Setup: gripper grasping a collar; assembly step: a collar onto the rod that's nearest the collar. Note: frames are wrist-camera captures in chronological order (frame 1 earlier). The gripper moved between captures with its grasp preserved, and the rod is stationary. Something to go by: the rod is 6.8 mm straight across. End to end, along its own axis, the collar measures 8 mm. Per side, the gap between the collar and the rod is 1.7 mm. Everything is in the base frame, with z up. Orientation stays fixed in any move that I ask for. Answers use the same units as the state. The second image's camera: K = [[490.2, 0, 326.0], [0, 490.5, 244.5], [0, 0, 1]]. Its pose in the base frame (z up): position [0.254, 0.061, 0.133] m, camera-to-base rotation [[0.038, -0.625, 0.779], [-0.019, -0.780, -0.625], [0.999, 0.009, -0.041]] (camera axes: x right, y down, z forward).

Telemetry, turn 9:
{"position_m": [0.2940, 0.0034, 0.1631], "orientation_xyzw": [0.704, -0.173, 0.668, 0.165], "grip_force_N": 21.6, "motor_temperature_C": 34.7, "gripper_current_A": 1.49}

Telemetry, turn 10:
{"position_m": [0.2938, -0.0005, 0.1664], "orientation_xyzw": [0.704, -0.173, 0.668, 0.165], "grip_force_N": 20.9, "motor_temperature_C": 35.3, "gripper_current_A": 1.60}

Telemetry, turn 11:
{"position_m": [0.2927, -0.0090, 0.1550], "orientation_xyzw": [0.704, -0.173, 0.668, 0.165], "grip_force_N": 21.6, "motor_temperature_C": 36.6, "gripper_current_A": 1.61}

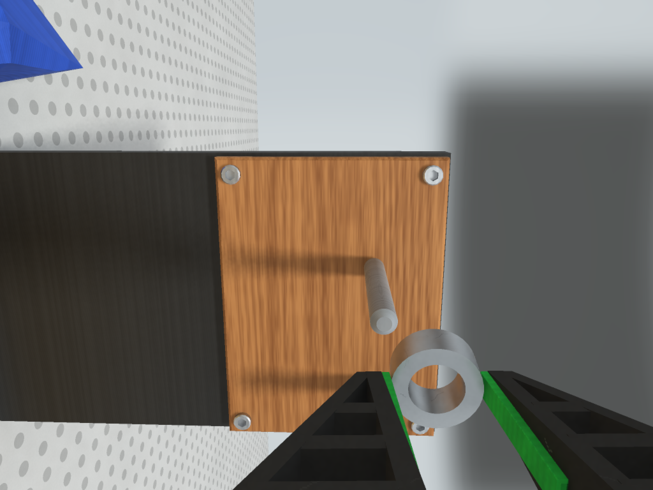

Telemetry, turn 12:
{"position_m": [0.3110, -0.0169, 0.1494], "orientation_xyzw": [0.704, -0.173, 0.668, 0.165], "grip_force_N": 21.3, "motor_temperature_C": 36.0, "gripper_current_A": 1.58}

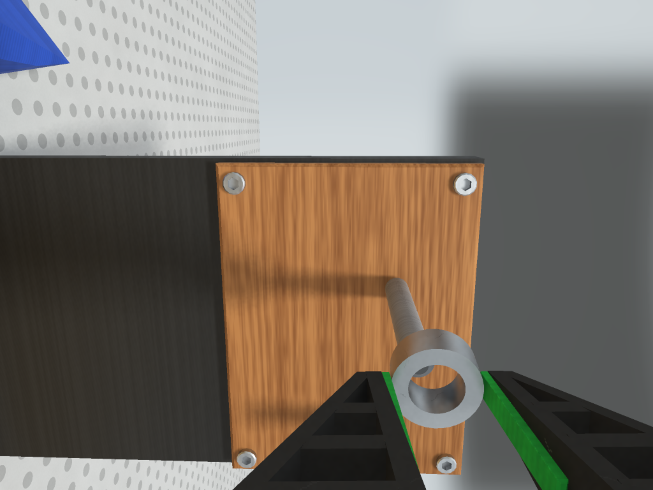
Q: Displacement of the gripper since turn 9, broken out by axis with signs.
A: [0.0170, -0.0203, -0.0137]
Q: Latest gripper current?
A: 1.58 A
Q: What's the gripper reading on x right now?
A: 0.3110
